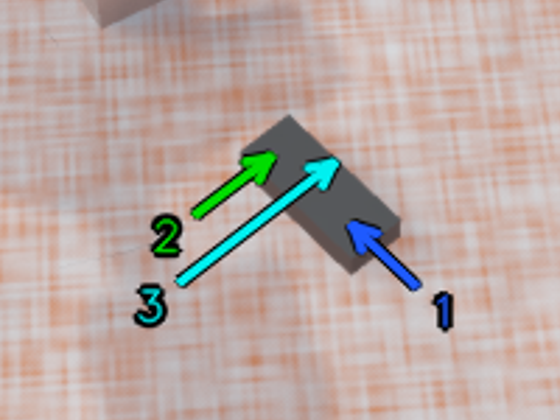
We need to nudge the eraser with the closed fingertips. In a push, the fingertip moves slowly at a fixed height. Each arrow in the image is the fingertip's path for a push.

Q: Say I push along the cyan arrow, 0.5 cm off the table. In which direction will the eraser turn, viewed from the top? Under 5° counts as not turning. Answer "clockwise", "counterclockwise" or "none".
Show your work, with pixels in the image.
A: The push goes from (181, 281) to (333, 163).
In the image, it goes mostly right.
The center of mass is at (319, 193).
The push's line passes above the center of mass.
Pushing right, above the center of mass, turns it clockwise.
Answer: clockwise
